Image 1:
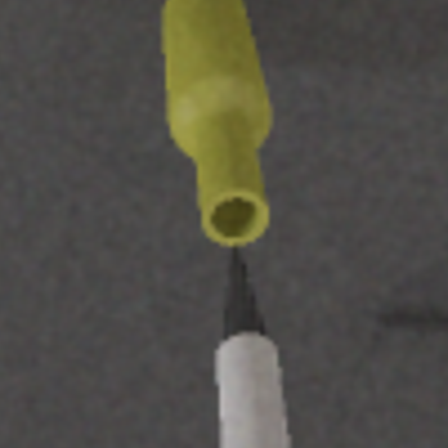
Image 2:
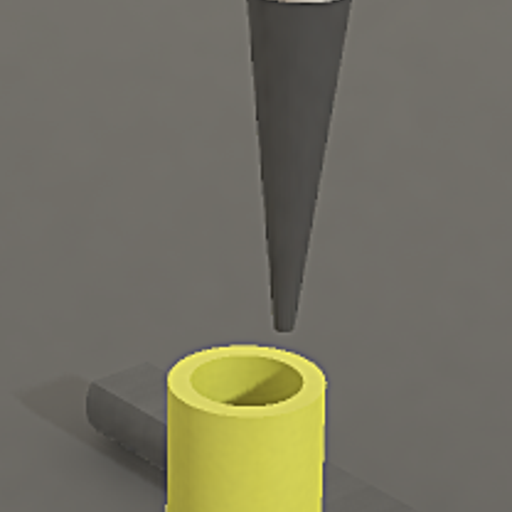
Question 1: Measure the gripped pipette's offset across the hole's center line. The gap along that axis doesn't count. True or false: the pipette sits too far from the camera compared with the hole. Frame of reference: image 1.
True
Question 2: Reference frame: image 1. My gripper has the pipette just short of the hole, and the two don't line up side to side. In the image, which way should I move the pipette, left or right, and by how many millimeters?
Right, 1 mm
